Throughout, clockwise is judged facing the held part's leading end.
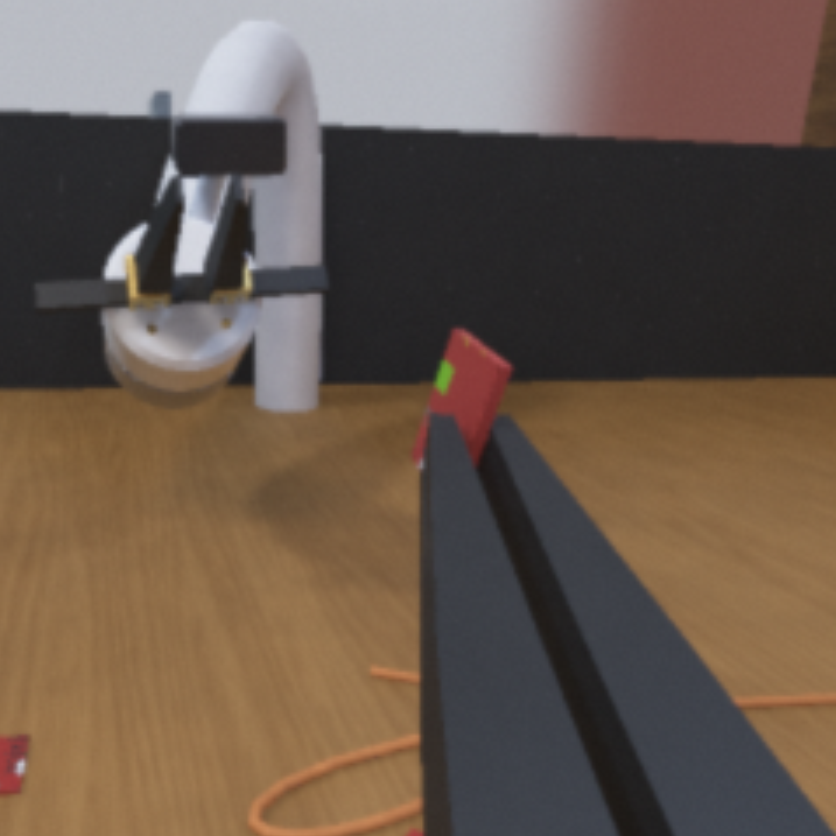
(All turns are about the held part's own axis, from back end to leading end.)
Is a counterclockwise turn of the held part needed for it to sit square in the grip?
no
